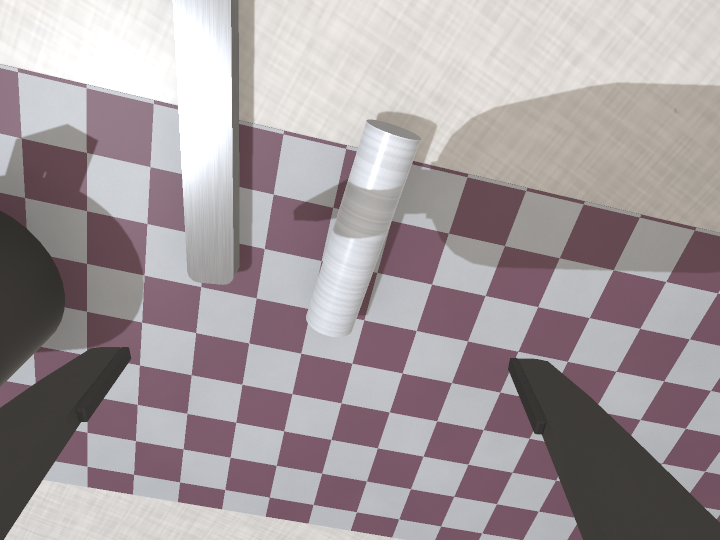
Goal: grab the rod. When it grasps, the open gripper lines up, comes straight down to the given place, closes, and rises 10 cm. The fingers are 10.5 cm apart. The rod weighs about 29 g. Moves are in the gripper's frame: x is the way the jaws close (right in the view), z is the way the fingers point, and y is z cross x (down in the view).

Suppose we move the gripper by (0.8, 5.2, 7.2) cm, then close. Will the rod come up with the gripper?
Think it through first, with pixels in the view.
Open fingertips: (234, 355) and (468, 362)
Their height above the table: 1.7 cm
Way in: clear.
Between the pads: nothing. They close 1.1 cm to the side of it.
Answer: No

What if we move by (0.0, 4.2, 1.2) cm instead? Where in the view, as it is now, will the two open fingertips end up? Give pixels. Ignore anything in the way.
(166, 436) and (480, 444)

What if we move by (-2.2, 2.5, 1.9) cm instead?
(102, 378) and (418, 386)
